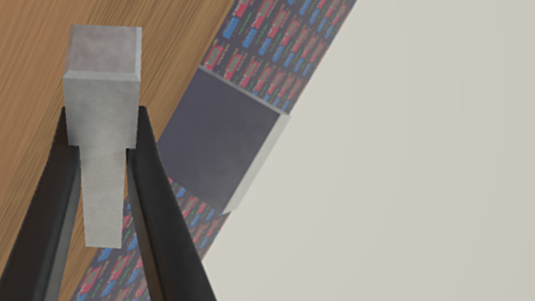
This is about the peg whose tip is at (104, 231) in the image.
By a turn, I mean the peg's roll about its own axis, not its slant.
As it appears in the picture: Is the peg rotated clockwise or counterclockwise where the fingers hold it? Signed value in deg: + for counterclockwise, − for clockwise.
-4
